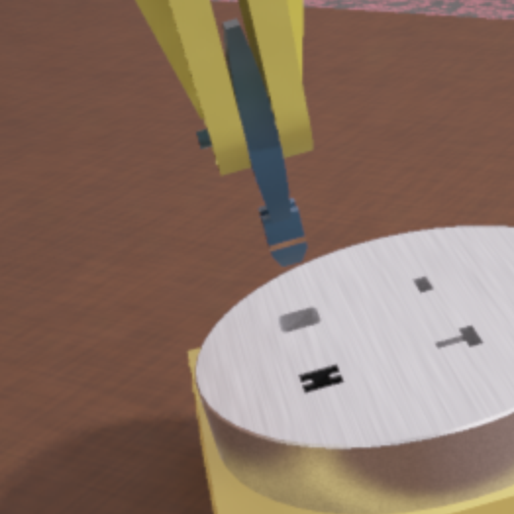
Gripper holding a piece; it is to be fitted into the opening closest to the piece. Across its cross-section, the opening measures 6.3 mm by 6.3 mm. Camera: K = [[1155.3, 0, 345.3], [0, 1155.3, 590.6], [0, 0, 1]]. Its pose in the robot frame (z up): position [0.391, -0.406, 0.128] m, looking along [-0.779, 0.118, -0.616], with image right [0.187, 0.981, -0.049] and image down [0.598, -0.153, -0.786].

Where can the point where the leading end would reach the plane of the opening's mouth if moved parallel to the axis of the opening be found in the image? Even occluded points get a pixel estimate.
(321, 379)

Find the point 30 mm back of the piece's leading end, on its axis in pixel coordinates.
(239, 57)

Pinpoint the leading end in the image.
(291, 260)

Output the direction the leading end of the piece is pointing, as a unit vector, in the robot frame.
[0.00, 0.16, -0.99]

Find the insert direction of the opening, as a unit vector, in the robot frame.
[0.00, 0.16, -0.99]

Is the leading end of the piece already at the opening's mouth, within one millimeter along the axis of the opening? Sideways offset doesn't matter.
No

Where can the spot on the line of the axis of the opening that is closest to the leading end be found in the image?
(291, 259)

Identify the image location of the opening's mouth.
(321, 378)

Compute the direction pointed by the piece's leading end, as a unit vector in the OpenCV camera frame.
[0.20, 0.75, 0.63]

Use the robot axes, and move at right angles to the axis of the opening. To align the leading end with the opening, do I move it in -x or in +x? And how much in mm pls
0 mm

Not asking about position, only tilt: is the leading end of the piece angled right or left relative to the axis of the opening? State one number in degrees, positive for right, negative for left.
0

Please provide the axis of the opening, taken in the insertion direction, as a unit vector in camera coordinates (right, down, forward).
[0.20, 0.75, 0.63]

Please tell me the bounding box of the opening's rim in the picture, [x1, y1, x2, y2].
[300, 366, 341, 391]

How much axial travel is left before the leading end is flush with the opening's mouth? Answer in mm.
21 mm

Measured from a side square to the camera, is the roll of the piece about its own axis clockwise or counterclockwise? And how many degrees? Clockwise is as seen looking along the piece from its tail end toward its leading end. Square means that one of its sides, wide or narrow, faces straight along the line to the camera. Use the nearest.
Counterclockwise, 3 deg

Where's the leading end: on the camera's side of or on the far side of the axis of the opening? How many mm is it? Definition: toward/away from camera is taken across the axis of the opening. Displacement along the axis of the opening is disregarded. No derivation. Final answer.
0 mm

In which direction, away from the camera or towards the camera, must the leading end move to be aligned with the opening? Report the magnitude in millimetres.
0 mm
